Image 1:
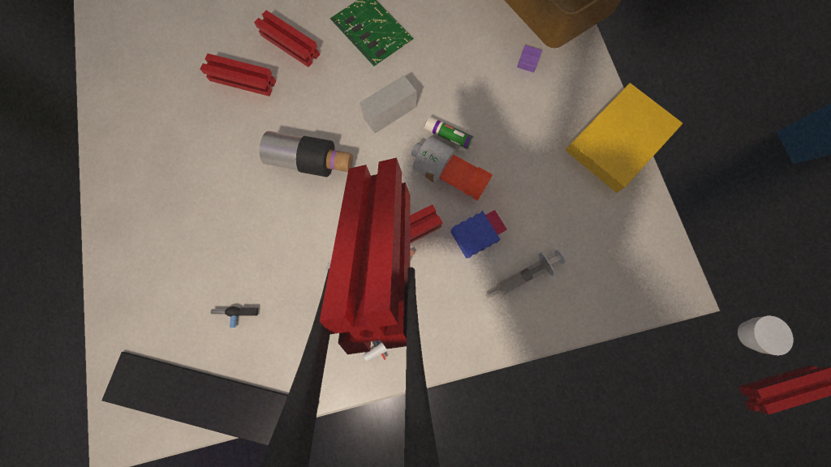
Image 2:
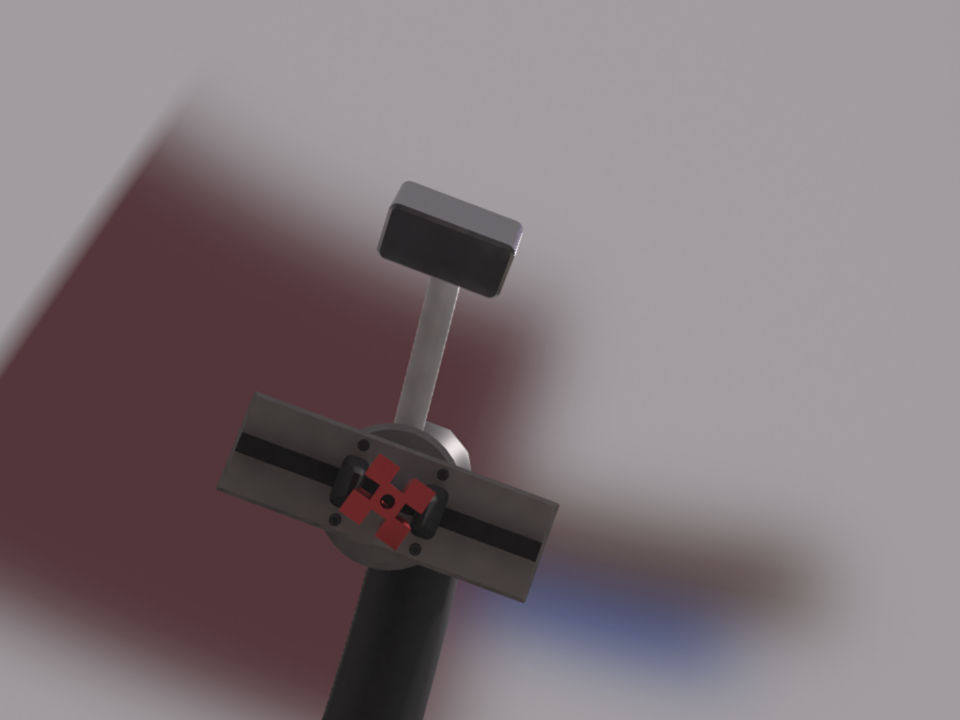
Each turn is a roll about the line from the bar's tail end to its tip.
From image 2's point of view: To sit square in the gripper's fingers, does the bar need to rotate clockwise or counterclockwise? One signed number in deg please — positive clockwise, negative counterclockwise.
-15
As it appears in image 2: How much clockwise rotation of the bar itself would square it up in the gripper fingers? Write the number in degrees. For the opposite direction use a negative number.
-15
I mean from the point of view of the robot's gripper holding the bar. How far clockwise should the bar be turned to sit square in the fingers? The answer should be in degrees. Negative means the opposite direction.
+15
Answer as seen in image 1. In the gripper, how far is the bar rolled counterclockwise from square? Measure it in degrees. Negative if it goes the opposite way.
+15
